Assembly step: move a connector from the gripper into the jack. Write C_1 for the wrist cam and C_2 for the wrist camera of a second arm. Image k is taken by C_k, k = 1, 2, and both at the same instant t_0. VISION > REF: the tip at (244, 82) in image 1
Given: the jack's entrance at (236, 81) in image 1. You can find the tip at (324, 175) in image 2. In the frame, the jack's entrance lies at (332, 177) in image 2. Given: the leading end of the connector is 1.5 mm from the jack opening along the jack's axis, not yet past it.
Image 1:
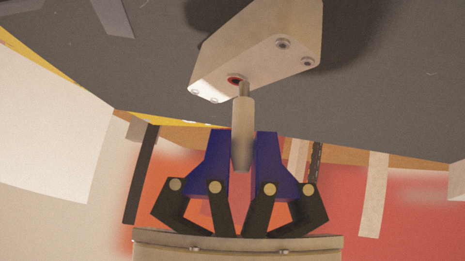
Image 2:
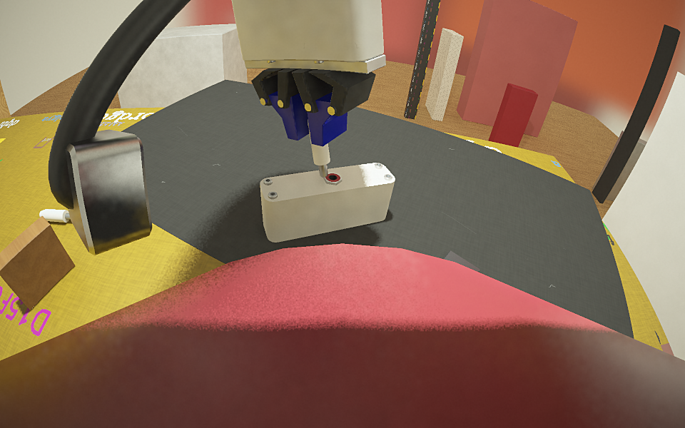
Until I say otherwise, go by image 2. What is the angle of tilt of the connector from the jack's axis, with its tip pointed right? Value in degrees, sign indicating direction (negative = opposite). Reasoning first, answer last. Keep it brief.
Tip at (324, 175)
20 mm back along its center line: (320, 148)
If it were straight, that would be at (326, 149)
The difference has a component of 6.1 px left
At about 1.62 px/mm, that's 6.1 / 1.62 = 3.8 mm
Its tail end leans asin(3.8 / 20) = 11° that way, so its tip points right
=> 11
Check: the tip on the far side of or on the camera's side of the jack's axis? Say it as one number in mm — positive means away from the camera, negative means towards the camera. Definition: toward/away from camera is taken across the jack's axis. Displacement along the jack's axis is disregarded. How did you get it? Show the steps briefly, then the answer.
Image 2: tip at (324, 175), jack at (332, 177)
Image 1: tip at (244, 82), jack at (236, 81)
Let g be the gap along the axis, d the offset away from image 2's camera, and s the offset to the right in image 2
s ≈ -5.9 mm
In image 2 it looks 0.6 mm out along the axis: 0.82 g + 0.57 d + 0.01 s = 0.6
In image 1 it looks 3.9 mm across the axis (right is positive): 0.63 d - 0.78 s = 3.9
Solving: g = 1.6 mm, d = -1.1 mm
=> -1.1
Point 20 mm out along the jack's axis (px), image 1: (227, 116)
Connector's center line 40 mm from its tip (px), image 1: (241, 159)
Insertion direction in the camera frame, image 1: [0.22, -0.94, 0.26]
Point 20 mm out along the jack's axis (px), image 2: (335, 151)
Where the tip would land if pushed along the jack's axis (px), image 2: (323, 177)
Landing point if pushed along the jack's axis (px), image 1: (245, 79)
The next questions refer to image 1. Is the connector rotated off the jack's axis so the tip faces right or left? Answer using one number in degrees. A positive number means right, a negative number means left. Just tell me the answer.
-10
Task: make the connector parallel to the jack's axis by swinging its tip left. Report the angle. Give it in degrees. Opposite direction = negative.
-10
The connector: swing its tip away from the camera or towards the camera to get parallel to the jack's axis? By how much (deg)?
Towards, 5°
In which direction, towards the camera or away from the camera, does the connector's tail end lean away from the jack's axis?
Towards
